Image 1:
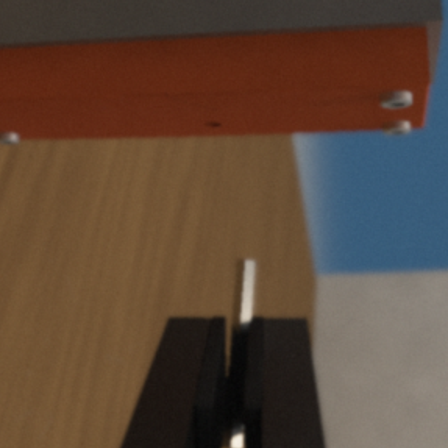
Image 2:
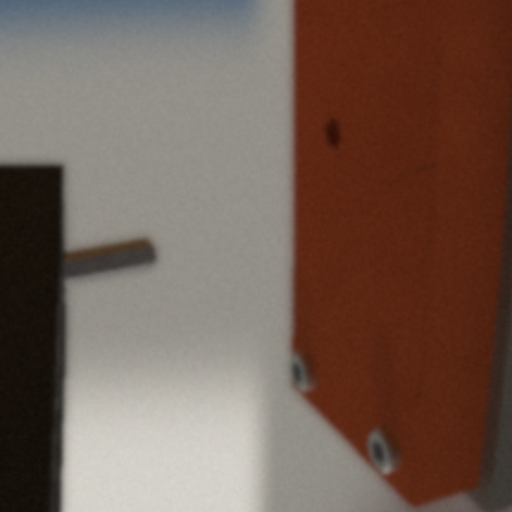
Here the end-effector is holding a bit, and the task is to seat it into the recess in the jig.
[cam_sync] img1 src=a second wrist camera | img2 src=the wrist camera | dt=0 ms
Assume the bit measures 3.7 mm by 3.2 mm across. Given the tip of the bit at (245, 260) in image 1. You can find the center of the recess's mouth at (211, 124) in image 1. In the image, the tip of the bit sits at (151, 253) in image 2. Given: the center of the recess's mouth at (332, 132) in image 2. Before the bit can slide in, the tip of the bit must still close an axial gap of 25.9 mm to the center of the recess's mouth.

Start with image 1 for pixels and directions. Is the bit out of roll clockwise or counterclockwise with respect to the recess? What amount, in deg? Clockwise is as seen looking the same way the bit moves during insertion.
Hard to tell from this view: probably between 26 deg clockwise and 1 deg counterclockwise. I'd look again from closer, or from another side.

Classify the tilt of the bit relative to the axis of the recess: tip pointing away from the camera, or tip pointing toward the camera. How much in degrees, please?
away, 6 deg

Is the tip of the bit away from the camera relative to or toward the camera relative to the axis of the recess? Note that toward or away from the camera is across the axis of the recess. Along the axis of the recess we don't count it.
toward

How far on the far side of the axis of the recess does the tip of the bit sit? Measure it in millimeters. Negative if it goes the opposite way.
-8

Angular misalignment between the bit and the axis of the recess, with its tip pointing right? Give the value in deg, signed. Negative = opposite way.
4

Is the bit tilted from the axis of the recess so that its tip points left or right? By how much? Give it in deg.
right, 4 deg
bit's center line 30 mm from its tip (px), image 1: (233, 433)
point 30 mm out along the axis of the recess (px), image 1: (209, 284)
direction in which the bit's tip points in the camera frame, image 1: [0.07, -0.91, 0.41]
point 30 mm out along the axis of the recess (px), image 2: (92, 170)
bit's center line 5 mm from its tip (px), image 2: (109, 261)
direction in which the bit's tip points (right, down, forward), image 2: [0.91, -0.11, 0.40]
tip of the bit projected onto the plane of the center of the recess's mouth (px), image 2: (359, 214)
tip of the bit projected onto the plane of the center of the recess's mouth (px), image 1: (246, 115)
